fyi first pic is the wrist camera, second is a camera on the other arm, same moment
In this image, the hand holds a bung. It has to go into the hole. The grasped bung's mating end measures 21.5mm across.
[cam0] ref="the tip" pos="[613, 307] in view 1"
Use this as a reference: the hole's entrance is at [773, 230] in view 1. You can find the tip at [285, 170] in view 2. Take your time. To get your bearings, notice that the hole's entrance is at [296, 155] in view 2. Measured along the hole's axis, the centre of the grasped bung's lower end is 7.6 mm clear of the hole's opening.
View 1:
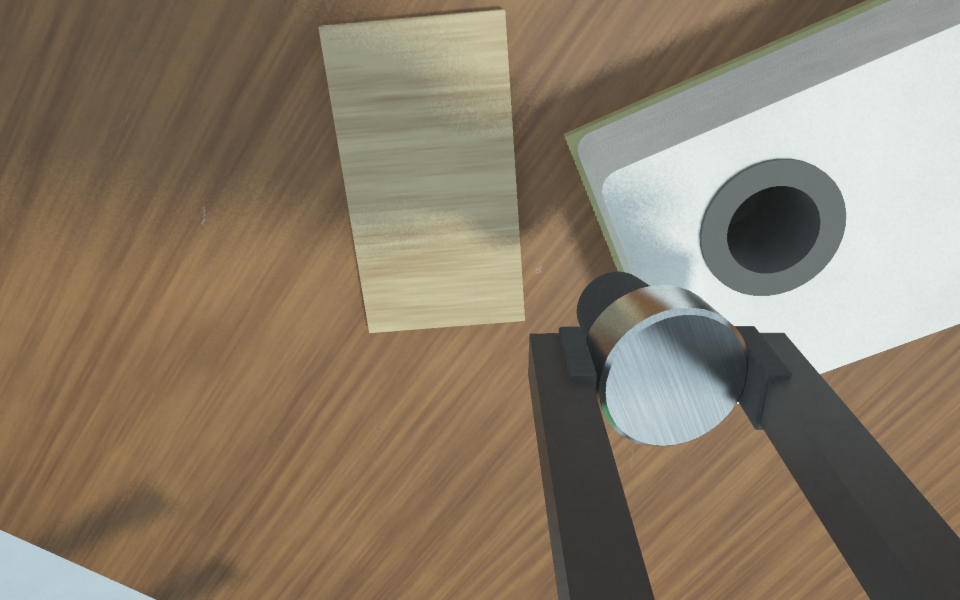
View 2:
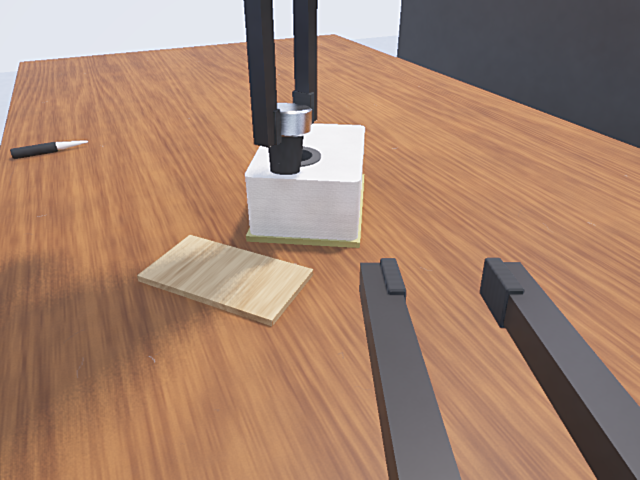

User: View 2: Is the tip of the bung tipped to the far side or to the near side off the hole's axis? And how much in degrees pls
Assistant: 8° to the near side
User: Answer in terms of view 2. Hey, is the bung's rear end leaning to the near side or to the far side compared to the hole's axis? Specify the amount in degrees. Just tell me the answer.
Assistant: 8° to the far side
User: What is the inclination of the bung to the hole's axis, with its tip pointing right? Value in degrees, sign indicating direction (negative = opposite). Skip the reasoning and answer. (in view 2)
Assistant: -3
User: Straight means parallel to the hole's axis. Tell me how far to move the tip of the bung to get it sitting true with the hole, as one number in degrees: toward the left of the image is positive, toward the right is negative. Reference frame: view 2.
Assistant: -3°
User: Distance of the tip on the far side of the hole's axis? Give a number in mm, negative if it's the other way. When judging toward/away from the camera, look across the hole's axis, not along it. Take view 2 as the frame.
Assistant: -41
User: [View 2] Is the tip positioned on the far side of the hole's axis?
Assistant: no
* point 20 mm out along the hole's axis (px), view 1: [809, 261]
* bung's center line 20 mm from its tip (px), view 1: [643, 343]
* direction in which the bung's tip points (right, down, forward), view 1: [-0.15, -0.37, 0.92]
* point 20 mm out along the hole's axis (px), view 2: [295, 126]
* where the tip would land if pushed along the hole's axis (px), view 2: [285, 182]
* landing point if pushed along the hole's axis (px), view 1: [608, 294]
